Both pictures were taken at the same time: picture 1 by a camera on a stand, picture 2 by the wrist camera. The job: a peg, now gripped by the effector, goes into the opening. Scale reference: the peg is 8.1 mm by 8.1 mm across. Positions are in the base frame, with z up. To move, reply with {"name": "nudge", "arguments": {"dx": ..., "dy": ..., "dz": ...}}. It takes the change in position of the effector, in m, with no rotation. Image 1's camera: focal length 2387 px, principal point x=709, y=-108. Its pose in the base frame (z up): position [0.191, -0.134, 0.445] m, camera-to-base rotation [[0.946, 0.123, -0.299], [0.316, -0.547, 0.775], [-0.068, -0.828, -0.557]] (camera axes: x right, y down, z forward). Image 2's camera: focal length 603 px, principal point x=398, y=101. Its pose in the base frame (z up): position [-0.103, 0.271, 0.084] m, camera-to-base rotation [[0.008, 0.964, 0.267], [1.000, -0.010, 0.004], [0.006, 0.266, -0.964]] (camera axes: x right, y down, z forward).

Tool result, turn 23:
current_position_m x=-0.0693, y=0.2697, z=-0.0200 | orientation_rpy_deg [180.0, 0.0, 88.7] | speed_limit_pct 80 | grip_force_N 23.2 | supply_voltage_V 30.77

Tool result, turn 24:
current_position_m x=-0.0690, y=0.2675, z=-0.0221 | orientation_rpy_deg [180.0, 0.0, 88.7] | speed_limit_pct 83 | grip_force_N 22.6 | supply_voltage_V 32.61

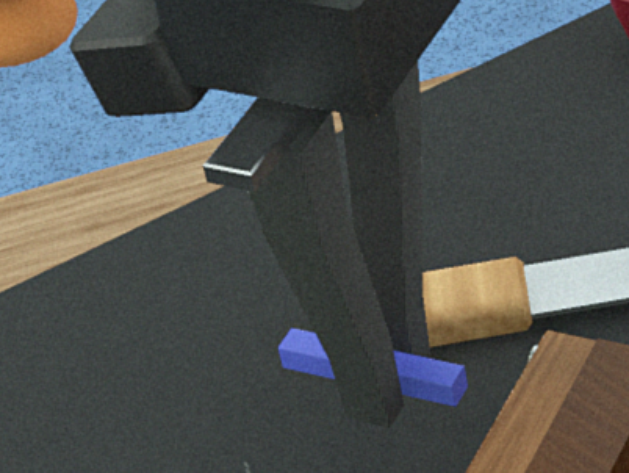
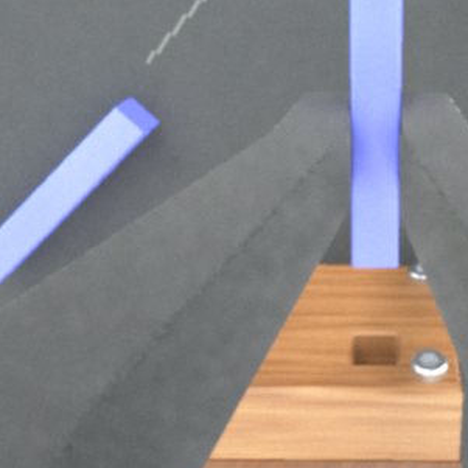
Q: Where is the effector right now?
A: x=-0.0690, y=0.2675, z=-0.0221
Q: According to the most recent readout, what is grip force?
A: 22.6 N
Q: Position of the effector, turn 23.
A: x=-0.0693, y=0.2697, z=-0.0200
